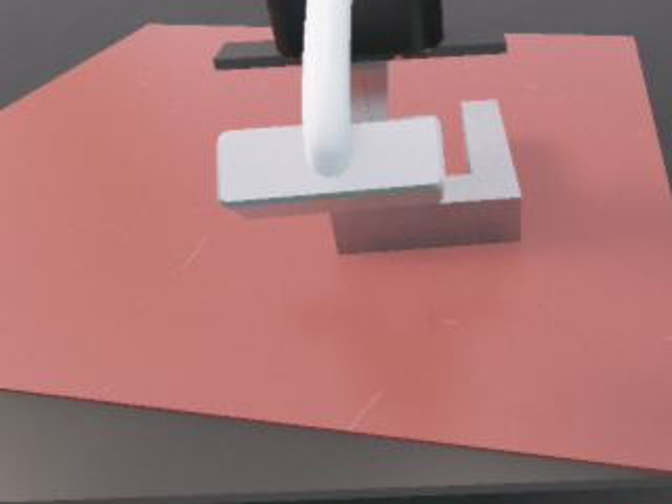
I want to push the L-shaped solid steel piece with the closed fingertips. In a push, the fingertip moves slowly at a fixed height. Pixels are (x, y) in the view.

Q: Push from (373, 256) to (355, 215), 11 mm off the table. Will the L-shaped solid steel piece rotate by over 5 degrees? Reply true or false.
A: true
